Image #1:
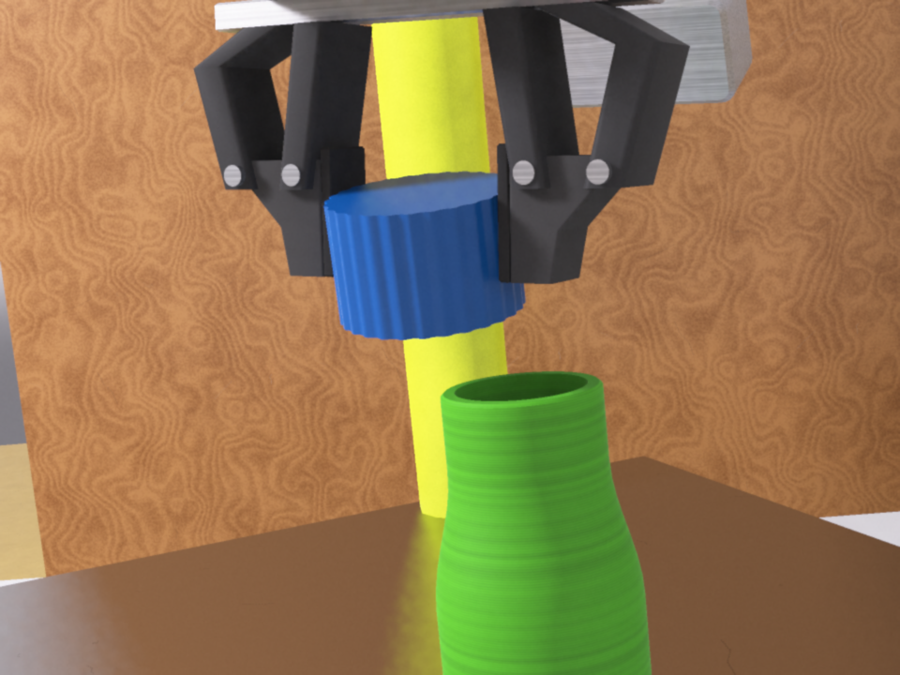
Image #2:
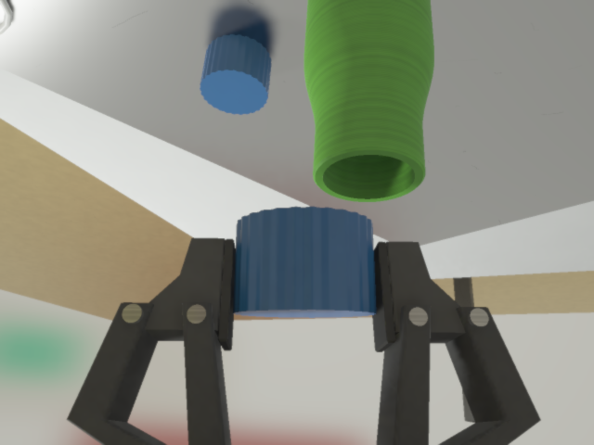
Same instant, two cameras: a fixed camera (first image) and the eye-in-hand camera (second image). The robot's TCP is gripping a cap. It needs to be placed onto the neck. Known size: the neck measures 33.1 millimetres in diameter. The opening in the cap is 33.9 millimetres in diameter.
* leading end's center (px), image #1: (432, 310)
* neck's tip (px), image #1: (520, 386)
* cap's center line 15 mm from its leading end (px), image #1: (424, 239)
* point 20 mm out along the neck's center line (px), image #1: (511, 289)
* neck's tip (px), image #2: (368, 178)
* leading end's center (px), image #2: (304, 225)
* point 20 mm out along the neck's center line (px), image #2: (368, 241)
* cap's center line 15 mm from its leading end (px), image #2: (304, 278)
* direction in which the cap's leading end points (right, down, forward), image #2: [0.01, -0.97, 0.25]
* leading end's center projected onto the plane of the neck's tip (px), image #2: (307, 175)
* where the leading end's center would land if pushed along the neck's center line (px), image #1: (440, 387)
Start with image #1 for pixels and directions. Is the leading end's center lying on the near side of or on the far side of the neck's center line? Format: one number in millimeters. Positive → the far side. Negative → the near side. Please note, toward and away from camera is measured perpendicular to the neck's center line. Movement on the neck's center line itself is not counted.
8
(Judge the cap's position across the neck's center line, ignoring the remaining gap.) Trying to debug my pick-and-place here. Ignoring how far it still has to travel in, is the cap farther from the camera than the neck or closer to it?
Farther
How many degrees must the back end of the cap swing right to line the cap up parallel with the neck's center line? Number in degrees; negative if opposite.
1
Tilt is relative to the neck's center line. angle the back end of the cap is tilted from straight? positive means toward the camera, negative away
+9°
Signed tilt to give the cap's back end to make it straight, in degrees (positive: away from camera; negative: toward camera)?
+9°
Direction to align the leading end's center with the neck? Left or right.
right
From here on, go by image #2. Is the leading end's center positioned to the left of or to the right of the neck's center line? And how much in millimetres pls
18 mm left
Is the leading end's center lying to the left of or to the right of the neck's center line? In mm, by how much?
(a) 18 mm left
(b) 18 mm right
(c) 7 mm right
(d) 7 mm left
a
